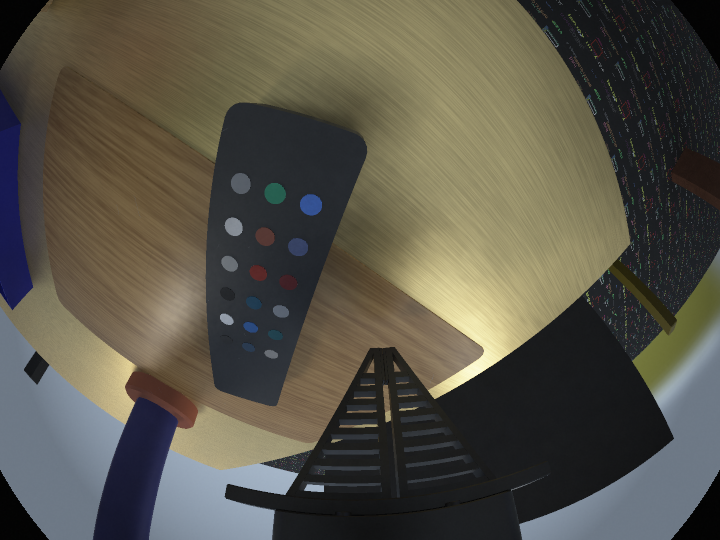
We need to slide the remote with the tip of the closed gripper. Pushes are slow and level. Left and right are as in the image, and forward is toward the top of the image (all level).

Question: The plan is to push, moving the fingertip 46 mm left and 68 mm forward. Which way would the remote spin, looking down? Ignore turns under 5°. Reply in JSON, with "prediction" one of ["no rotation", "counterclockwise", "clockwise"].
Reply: {"prediction": "counterclockwise"}
